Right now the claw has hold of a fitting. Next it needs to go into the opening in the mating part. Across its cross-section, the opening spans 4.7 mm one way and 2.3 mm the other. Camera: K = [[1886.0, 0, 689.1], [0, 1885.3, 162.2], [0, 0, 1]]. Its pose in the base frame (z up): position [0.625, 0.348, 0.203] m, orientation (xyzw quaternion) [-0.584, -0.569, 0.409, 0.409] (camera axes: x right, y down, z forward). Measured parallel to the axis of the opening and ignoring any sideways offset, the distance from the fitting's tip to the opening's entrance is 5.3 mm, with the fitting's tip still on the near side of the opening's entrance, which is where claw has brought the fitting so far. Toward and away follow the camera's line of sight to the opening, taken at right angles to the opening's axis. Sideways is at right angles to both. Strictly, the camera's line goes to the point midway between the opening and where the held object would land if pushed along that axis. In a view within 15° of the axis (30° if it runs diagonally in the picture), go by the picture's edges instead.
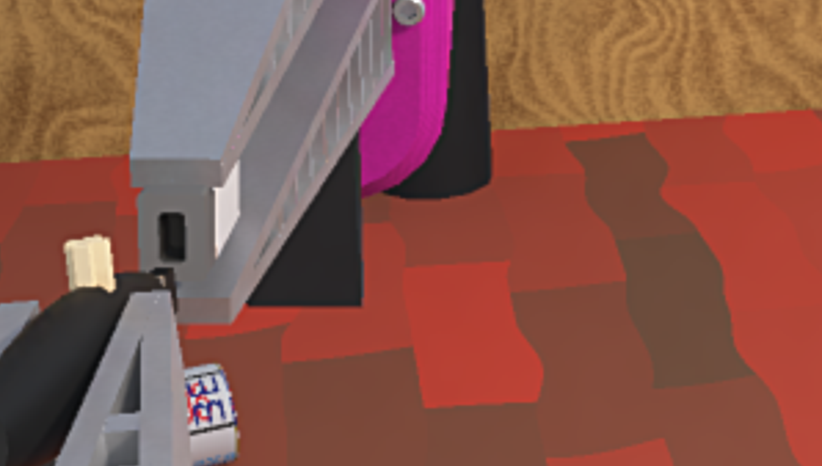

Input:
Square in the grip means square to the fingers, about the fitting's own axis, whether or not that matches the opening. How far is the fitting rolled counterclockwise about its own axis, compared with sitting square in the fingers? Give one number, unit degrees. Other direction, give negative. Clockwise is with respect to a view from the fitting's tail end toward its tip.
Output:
0

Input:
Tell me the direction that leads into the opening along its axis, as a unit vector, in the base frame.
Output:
[-0.99, -0.08, -0.10]

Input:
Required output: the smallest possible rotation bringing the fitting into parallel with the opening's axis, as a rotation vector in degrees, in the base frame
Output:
[-1, 3, 7]

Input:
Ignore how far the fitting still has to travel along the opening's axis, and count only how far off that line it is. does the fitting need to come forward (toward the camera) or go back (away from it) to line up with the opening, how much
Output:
forward, 3 mm

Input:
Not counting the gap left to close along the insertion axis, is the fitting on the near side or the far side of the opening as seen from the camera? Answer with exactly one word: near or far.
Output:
far

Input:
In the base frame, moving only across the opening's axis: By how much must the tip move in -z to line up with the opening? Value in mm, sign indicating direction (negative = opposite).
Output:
-3

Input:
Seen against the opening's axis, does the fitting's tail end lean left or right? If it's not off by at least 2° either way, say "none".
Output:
left

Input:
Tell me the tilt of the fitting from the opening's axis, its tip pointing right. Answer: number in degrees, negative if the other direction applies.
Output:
7
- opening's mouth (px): (171, 237)
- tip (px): (166, 289)
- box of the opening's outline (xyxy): [158, 214, 184, 261]
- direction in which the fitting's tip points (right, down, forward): [0.03, -0.19, 0.98]
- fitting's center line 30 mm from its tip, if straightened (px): (99, 404)
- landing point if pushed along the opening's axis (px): (176, 272)
